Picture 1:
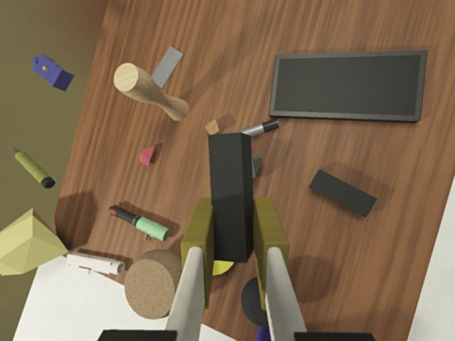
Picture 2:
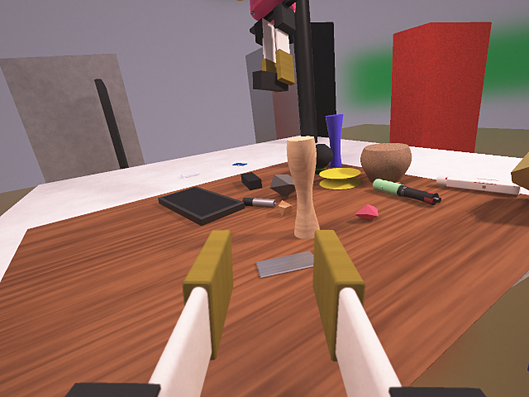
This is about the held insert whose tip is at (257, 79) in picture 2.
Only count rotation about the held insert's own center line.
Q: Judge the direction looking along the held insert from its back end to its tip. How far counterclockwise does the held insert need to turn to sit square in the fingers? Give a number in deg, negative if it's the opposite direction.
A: -16
